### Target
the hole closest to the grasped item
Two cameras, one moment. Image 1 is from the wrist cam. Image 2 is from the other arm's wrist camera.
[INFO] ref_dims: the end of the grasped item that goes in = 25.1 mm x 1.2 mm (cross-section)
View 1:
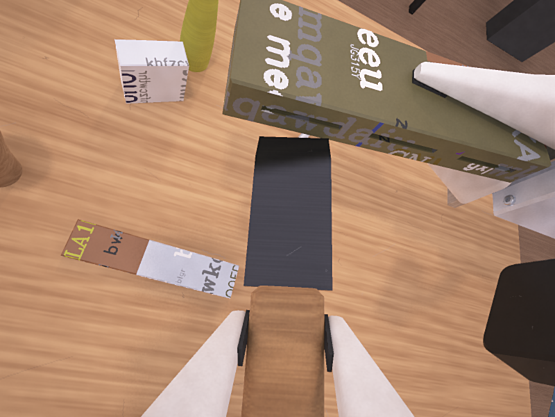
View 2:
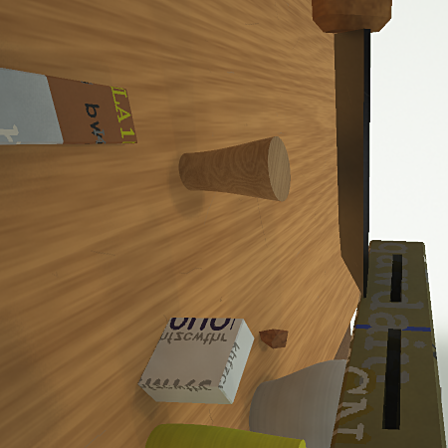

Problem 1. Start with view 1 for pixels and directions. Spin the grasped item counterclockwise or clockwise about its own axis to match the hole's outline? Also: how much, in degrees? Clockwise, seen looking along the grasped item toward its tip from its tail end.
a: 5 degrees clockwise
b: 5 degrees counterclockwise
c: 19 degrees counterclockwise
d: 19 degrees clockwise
d
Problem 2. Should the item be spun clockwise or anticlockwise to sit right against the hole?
clockwise
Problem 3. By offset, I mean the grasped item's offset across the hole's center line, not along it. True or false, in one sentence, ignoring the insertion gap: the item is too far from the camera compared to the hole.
True, it is too far from the camera.
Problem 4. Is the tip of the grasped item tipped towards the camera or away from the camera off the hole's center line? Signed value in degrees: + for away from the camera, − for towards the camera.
0
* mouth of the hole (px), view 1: (302, 118)
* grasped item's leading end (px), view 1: (293, 137)
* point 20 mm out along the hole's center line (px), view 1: (301, 176)
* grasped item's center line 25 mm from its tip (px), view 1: (291, 205)
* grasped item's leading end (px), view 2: (352, 275)
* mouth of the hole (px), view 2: (396, 275)
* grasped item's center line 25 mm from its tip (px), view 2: (351, 169)
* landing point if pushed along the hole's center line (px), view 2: (352, 275)
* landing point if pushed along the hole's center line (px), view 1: (293, 137)
